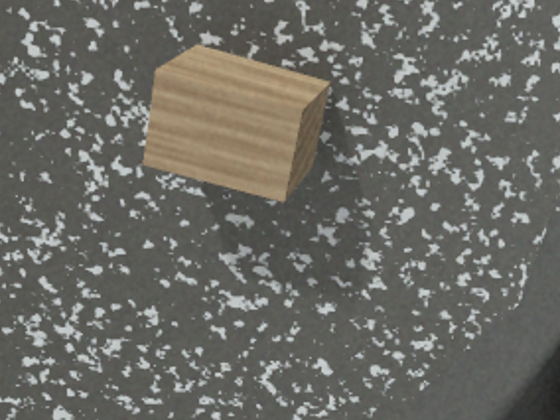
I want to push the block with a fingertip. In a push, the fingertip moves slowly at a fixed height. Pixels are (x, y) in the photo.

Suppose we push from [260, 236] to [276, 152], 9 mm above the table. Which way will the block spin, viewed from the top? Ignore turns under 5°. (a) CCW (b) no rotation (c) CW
a
